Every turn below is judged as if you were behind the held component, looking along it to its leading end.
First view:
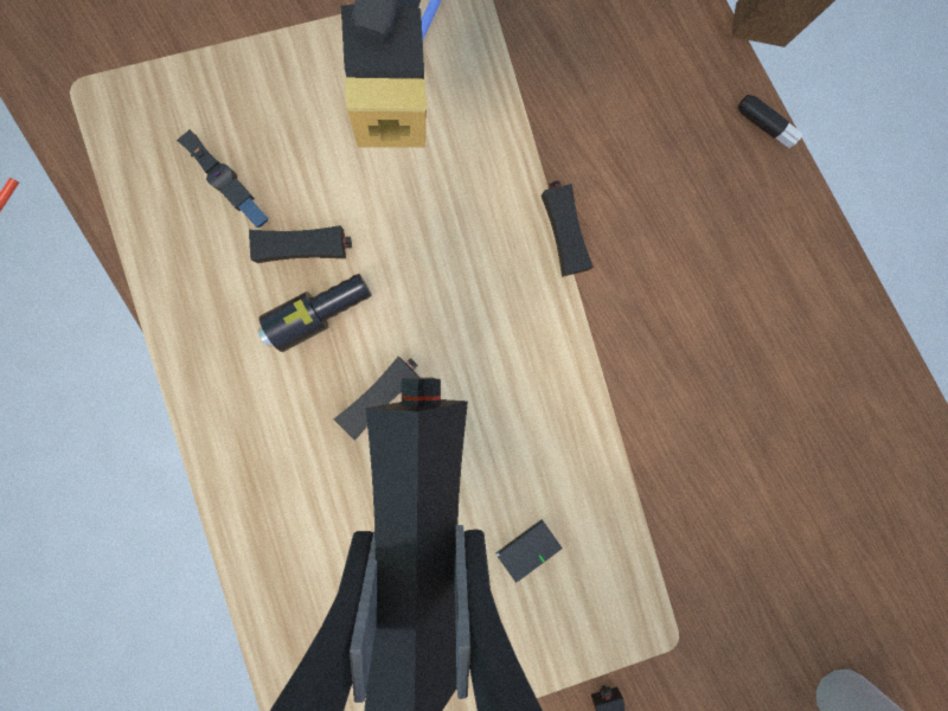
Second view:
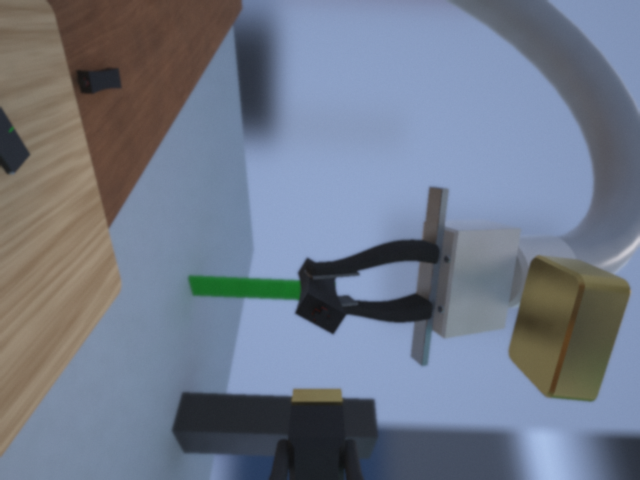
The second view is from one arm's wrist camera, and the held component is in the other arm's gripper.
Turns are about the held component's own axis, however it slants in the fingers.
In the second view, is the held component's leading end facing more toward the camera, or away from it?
Toward
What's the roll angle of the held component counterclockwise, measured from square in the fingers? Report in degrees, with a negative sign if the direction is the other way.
28
